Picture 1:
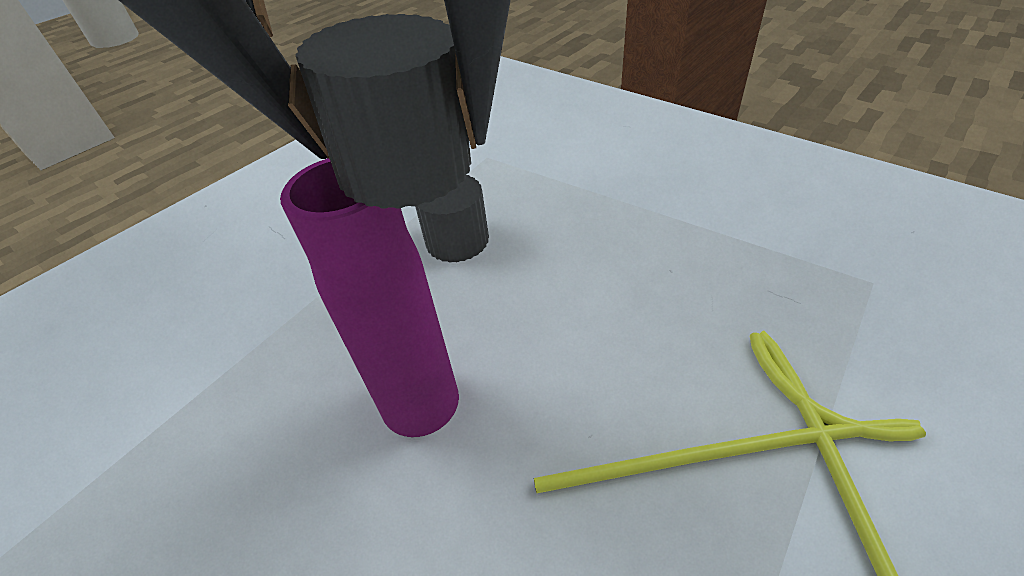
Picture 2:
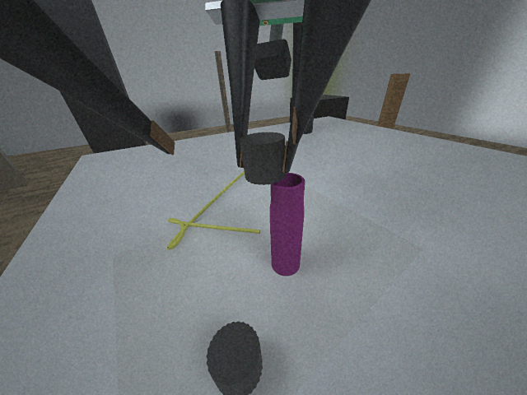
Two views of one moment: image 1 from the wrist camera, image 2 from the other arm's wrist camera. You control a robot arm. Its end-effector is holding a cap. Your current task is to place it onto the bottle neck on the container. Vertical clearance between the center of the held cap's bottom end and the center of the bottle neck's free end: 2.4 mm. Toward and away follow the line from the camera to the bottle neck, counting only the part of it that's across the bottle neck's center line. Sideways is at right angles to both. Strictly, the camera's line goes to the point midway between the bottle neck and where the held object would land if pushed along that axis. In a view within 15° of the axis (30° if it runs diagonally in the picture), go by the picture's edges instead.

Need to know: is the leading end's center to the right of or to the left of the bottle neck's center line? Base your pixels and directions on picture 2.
Left

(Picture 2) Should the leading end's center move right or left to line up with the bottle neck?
Right

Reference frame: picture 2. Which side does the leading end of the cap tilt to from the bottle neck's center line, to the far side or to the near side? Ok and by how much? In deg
1 degree to the near side

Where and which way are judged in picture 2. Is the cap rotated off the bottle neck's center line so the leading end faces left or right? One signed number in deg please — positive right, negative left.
2

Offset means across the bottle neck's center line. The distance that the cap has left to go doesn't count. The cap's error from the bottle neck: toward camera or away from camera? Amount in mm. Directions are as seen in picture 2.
Away from camera, 4 mm.

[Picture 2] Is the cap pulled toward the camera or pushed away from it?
pushed
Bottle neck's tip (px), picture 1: (335, 184)
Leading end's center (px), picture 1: (404, 167)
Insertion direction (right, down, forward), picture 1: [0.08, 0.69, 0.72]
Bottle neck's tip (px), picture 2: (287, 179)
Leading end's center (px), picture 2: (265, 175)
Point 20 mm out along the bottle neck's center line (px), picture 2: (288, 156)
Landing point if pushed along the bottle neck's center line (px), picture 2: (265, 177)
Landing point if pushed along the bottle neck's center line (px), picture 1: (407, 175)
